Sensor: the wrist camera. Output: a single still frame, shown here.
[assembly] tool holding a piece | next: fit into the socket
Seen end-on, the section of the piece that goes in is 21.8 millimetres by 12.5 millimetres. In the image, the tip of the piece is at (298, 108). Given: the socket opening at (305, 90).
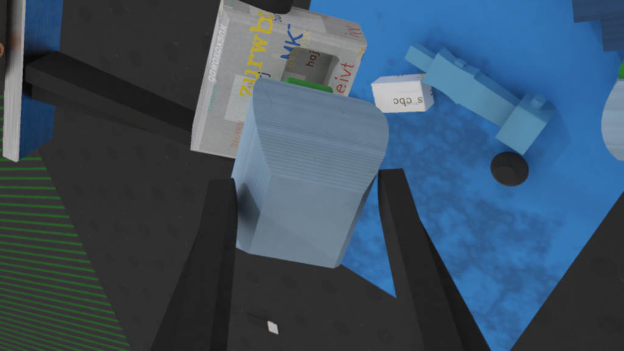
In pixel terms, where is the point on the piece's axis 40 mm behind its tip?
(303, 197)
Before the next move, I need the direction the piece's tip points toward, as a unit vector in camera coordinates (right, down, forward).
[-0.04, -0.57, 0.82]
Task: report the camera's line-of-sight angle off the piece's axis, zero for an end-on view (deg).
29°
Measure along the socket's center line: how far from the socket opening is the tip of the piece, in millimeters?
3.1 mm
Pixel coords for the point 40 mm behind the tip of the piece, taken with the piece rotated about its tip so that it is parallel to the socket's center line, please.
(316, 200)
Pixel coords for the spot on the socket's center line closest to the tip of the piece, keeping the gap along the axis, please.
(306, 95)
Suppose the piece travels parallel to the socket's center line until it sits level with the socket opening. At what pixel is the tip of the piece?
(297, 103)
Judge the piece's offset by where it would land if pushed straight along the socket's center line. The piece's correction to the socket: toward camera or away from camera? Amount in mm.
Toward camera, 3.5 mm.
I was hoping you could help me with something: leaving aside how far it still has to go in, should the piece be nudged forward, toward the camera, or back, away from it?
forward
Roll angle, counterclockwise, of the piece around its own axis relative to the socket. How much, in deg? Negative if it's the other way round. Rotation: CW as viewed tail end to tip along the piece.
2
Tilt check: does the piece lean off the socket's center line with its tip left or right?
right
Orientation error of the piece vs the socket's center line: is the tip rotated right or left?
right
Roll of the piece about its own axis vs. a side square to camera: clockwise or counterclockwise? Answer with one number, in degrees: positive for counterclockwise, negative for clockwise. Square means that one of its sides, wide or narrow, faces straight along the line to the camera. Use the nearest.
-17
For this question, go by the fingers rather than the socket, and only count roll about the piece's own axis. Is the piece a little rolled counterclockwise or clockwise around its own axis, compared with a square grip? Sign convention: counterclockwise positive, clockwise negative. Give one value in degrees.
-18
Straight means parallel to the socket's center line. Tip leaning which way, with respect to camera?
Away from the camera.
